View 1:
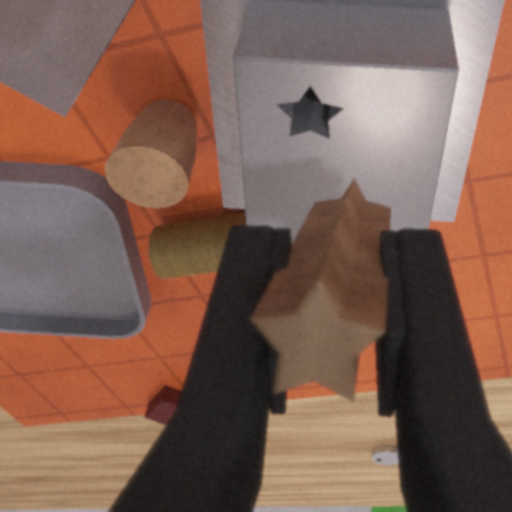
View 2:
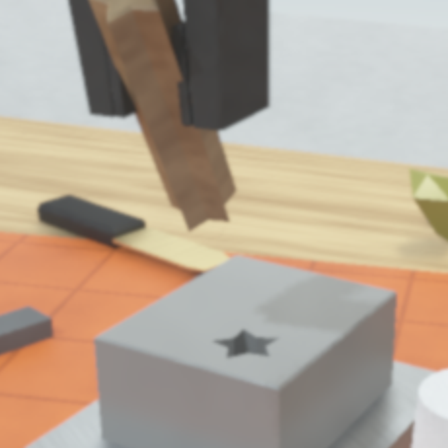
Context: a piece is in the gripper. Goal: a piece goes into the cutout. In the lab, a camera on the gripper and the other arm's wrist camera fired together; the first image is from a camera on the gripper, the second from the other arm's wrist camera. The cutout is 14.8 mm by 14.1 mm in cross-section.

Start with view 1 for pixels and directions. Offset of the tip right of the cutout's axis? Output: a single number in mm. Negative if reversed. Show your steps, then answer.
Tip at (352, 216), cutout at (309, 115)
Gap along the axis ≈ 28.6 mm
Pushed straight in, it lands at (356, 122)
Its miss has a component of 47.0 px right
Scale that way ≈ 4.58 px/mm
Offset = 47.0 / 4.58 = 10.3 mm
=> 10.3
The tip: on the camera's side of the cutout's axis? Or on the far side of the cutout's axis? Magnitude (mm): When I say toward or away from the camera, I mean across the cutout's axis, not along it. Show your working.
View 1: tip at (352, 216), cutout at (309, 115)
View 2: tip at (206, 207), cutout at (246, 344)
Let g be the gap along the axis, d the offset away from view 1's camera, and s the offset to the right in view 1
s ≈ 10.3 mm
In view 1 it looks 17.3 mm out along the axis: 0.6 g + 0.8 d - 0.05 s = 17.3
In view 2 it looks 28.6 mm out along the axis: 0.9 g + 0.37 d + 0.25 s = 28.6
Solving: g = 28.6 mm, d = 0.8 mm
=> 0.8 mm to the far side
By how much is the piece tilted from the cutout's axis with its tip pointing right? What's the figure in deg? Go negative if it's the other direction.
5
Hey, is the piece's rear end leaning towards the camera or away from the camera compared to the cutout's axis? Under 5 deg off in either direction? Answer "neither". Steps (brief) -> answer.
If it were straight, the piece would be seen about 45° from end-on
It's seen about 15° from end-on
Its rear end leans 45 - 15 = 30° towards the camera, so its tip points away from the camera
=> towards
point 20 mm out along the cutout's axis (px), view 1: (301, 176)
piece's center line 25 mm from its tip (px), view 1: (340, 259)
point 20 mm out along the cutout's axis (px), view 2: (245, 258)
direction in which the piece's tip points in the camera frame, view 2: [0.11, 0.55, 0.83]
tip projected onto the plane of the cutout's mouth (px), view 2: (209, 331)
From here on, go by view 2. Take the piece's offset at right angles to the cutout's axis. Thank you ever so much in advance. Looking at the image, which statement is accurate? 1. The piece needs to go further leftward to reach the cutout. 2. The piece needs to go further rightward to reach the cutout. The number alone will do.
2
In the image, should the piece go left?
No
